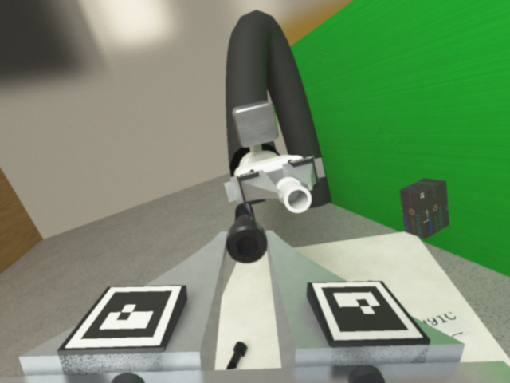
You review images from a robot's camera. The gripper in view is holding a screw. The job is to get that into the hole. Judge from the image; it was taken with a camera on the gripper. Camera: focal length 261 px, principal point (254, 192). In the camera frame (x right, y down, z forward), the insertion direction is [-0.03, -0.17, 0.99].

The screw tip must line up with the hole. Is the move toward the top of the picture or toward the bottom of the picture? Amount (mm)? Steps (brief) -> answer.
Leading end at (244, 211), hole at (297, 199)
Gap along the axis ≈ 5.7 mm
Pushed straight in, it lands at (244, 208)
Its miss has a component of 8.9 px toward the bottom of the picture
Scale that way ≈ 1.74 px/mm
Offset = 8.9 / 1.74 = 5.1 mm
Answer: Up, 5.1 mm
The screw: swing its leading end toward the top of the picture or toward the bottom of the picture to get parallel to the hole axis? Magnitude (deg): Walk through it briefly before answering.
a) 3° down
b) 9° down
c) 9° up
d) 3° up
Leading end at (244, 211)
30 mm back along its center line: (245, 231)
If it were straight, that would be at (243, 228)
The difference has a component of 3.7 px toward the bottom of the picture
At about 2.25 px/mm, that's 3.7 / 2.25 = 1.6 mm
Its tail end leans asin(1.6 / 30) = 3° that way, so its leading end points toward the top of the picture
Answer: a
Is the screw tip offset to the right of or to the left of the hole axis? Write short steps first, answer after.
Leading end at (244, 211), hole at (297, 199)
Gap along the axis ≈ 5.7 mm
Pushed straight in, it lands at (244, 208)
Its miss has a component of 53.5 px left
Scale that way ≈ 1.77 px/mm
Offset = 53.5 / 1.77 = 30.2 mm
Answer: Left
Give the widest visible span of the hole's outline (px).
20 px
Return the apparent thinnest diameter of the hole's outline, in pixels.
19 px
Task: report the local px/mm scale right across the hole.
1.8
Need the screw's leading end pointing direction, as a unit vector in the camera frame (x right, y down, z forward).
[-0.06, -0.22, 0.97]
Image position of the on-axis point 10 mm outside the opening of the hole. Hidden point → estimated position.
(301, 203)
